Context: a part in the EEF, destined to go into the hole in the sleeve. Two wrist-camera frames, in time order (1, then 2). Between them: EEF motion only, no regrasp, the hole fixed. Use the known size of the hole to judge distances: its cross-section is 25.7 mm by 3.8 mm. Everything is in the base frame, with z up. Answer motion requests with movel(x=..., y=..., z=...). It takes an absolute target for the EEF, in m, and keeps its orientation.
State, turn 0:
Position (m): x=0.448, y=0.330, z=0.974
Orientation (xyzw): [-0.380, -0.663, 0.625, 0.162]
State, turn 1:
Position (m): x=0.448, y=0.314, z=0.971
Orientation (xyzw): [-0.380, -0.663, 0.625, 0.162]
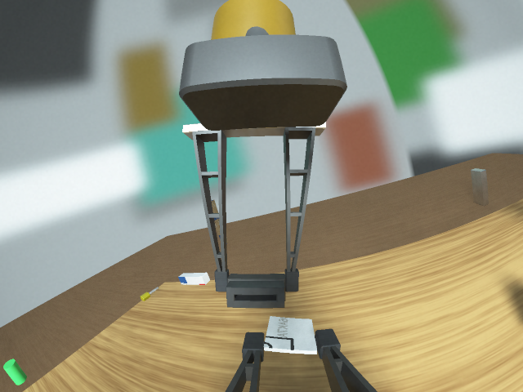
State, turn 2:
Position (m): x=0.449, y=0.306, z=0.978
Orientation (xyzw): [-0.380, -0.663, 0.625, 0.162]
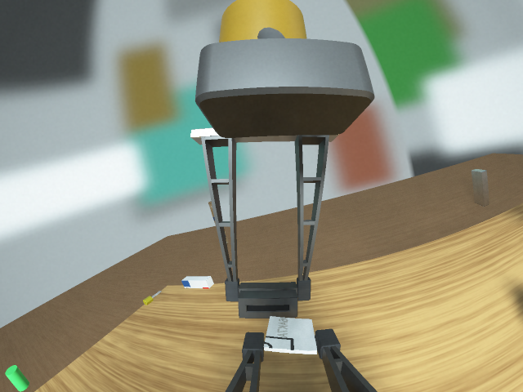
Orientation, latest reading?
[-0.380, -0.663, 0.625, 0.162]
